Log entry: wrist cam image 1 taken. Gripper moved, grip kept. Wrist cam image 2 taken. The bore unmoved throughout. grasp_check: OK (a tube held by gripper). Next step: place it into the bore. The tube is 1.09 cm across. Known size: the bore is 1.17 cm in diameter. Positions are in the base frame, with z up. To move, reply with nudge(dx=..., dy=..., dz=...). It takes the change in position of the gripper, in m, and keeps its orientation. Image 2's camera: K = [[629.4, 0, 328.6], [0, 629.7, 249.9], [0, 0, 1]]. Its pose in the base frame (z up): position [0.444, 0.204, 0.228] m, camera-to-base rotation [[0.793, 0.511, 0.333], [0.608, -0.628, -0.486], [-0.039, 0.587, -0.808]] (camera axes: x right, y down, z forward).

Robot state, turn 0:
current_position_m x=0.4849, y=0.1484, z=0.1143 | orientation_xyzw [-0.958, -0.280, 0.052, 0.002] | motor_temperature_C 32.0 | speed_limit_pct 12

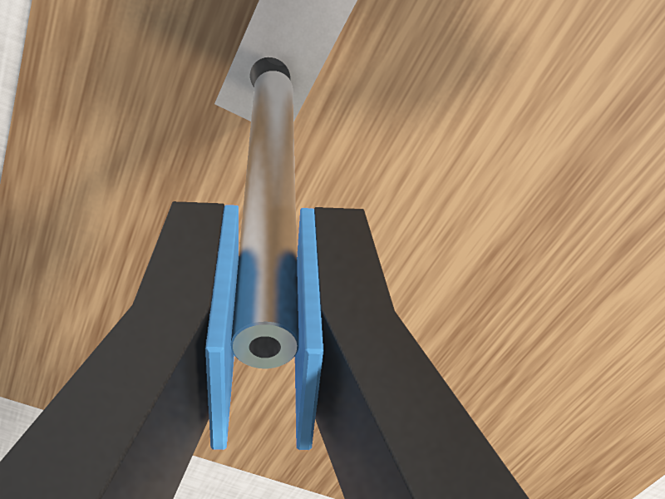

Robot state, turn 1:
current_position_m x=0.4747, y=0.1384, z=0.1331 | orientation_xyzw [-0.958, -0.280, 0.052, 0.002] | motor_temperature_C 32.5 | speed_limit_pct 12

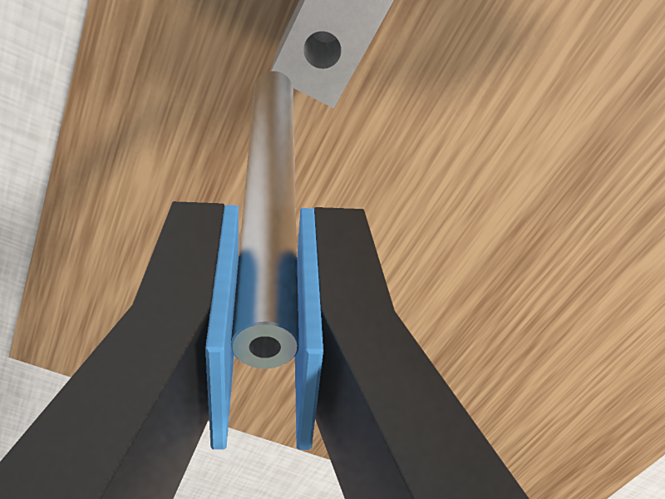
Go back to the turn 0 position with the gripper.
nudge(dx=0.0102, dy=0.0100, dz=-0.0188)
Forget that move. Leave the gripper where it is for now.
nudge(dx=0.0000, dy=0.0000, dz=0.0000)
